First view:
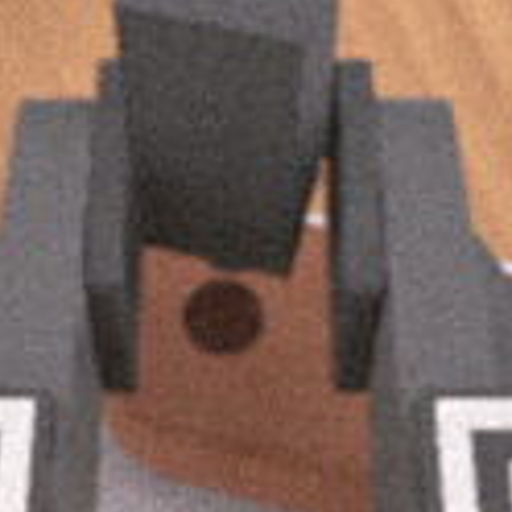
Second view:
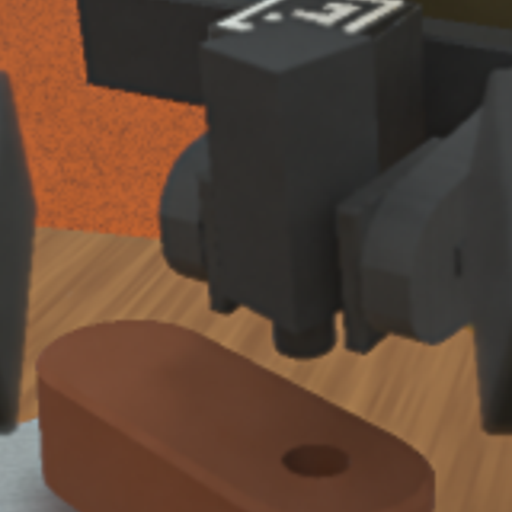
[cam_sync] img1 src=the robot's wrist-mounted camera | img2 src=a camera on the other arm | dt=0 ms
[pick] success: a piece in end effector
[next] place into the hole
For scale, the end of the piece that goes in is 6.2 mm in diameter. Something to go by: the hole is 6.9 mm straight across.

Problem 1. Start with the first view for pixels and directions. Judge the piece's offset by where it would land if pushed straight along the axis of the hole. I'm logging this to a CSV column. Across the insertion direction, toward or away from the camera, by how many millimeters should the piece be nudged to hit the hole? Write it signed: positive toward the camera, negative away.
1.1

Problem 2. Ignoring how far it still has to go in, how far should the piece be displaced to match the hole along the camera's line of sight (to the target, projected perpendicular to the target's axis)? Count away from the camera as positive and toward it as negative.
-1.1 mm

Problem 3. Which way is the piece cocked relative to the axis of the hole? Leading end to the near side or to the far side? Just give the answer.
Near side

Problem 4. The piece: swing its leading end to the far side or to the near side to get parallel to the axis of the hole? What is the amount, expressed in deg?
7° to the far side

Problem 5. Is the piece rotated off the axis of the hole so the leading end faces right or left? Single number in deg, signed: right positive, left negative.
0
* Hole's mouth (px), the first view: (223, 316)
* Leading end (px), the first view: (234, 240)
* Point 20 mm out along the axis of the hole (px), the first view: (221, 212)
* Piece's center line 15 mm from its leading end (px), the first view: (234, 119)
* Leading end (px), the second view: (305, 344)
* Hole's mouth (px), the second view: (316, 460)
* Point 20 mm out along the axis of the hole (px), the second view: (320, 273)
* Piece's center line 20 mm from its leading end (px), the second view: (292, 153)
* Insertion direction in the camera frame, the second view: [0.00, 0.93, 0.36]
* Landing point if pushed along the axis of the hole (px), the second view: (303, 462)
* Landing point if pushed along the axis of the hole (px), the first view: (233, 304)
